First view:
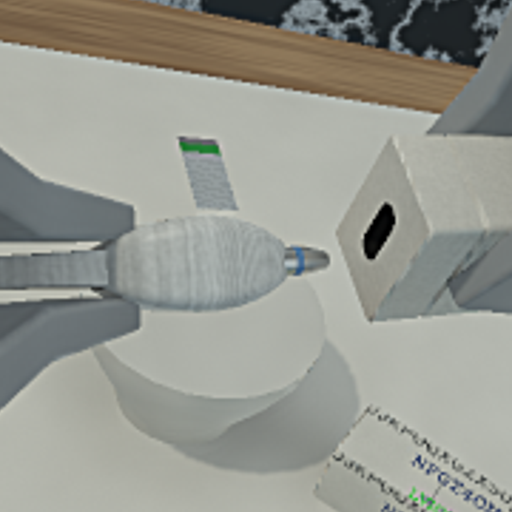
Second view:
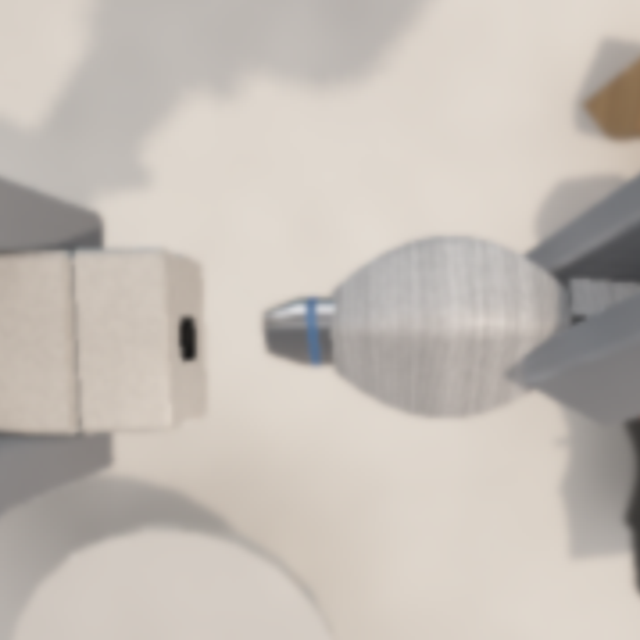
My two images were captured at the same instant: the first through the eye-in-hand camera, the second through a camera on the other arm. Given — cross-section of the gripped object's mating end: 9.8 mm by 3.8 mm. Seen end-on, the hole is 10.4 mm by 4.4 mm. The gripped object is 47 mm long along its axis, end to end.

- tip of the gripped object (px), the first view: (319, 260)
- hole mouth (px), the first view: (378, 232)
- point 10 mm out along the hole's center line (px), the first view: (312, 235)
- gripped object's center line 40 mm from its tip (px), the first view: (14, 272)
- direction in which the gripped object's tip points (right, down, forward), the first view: [0.89, -0.07, 0.46]
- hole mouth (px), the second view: (188, 339)
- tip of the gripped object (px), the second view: (265, 332)
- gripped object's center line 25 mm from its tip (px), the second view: (510, 330)
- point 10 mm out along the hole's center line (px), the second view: (290, 336)
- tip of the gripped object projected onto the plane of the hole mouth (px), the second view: (197, 334)
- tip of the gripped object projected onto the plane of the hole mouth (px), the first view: (364, 257)
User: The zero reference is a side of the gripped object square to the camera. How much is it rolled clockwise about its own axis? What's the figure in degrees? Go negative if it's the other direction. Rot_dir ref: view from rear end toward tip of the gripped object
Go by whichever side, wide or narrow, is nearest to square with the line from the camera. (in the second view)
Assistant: +32
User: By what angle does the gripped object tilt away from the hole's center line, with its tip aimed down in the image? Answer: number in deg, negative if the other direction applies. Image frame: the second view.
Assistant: -1
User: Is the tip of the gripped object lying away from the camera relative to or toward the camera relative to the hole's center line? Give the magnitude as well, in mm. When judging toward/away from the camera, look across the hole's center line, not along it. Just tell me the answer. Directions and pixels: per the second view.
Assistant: away, 5.6 mm
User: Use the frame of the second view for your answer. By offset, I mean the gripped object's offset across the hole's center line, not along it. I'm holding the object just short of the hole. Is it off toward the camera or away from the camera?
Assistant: It's off away from the camera.
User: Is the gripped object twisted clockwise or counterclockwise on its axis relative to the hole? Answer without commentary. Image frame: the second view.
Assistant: clockwise
